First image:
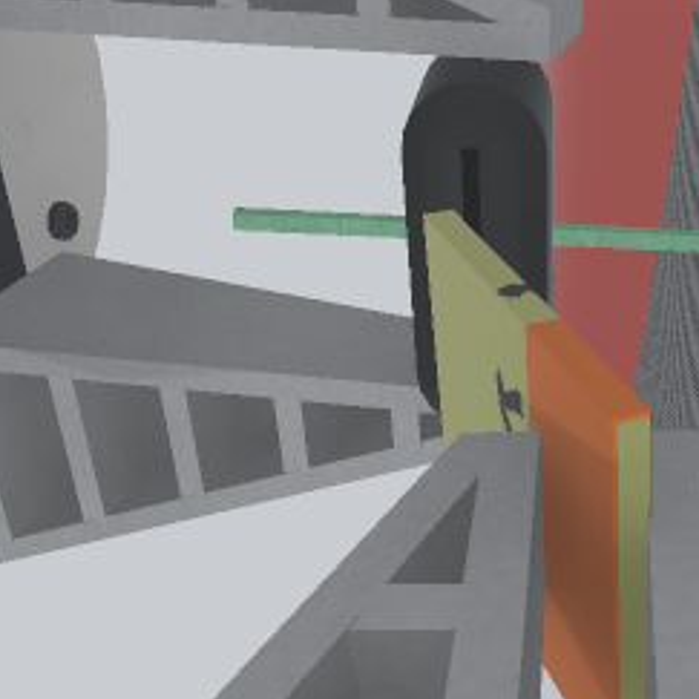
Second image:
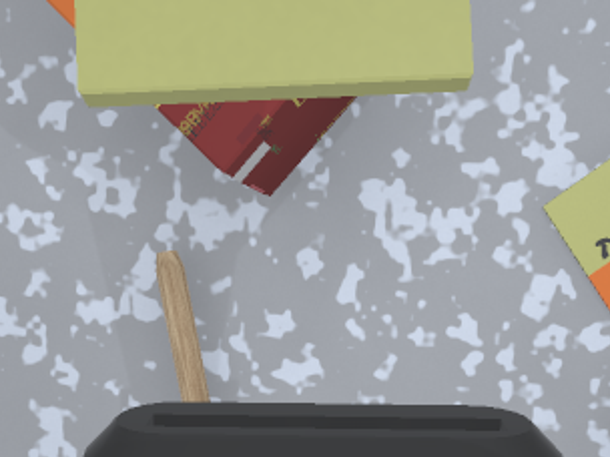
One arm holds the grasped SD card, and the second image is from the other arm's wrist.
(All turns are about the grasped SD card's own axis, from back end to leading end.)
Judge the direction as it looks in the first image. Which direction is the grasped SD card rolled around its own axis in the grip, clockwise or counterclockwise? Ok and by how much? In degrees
Counterclockwise, 1°

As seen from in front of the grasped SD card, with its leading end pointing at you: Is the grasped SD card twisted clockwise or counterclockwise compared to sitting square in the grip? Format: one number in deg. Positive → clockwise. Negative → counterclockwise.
1
